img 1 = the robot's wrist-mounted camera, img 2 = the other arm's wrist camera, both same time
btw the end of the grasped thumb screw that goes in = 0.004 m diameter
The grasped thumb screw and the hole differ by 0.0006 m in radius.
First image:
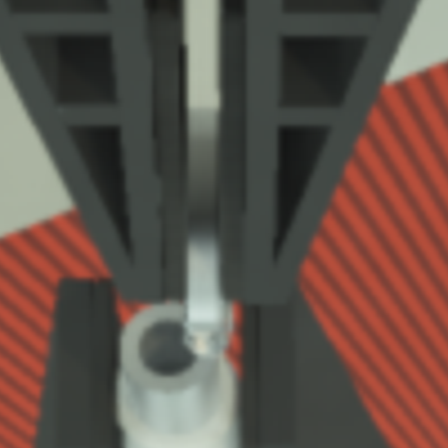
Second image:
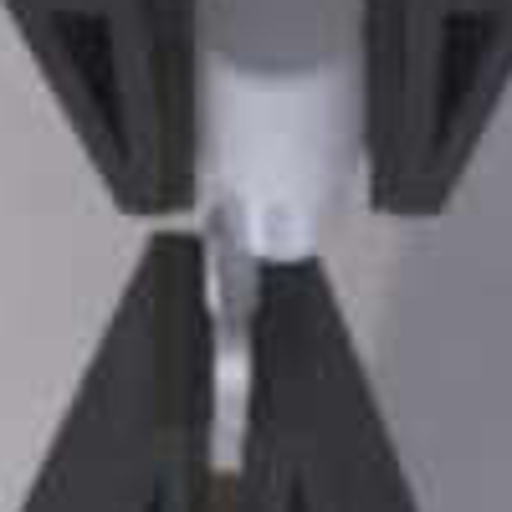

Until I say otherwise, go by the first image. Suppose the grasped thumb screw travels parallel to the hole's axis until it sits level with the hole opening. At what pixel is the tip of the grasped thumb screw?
[209, 347]
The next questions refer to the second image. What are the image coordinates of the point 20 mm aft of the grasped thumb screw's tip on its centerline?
[230, 334]
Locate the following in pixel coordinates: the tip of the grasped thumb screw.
[234, 224]
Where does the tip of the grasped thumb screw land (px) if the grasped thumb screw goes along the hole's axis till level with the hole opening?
[233, 208]
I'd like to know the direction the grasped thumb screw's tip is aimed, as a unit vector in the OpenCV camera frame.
[0.04, -0.25, -0.97]
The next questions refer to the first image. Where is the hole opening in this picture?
[168, 347]
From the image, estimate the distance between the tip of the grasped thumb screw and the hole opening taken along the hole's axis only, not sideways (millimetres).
2 mm
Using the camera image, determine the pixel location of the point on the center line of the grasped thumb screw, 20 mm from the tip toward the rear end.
[204, 204]
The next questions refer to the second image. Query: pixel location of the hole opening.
[283, 207]
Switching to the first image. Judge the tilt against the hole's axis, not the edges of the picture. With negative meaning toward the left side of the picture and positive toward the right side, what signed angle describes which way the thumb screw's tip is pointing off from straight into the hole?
-3°
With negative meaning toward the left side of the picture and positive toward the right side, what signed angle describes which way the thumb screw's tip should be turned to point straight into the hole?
+3°
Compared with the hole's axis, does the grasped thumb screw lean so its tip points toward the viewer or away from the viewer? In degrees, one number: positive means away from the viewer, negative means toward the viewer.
-5
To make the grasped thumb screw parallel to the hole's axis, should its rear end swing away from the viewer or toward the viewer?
toward
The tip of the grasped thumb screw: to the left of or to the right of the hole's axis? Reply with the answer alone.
right
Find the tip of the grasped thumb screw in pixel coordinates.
[208, 336]
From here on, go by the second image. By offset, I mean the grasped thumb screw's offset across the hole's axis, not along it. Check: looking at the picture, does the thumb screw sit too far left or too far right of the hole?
Too far left
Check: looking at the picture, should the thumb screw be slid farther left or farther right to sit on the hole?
Farther right
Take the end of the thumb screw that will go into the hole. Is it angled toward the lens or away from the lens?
Toward the lens
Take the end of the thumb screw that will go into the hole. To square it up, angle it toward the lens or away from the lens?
Away from the lens
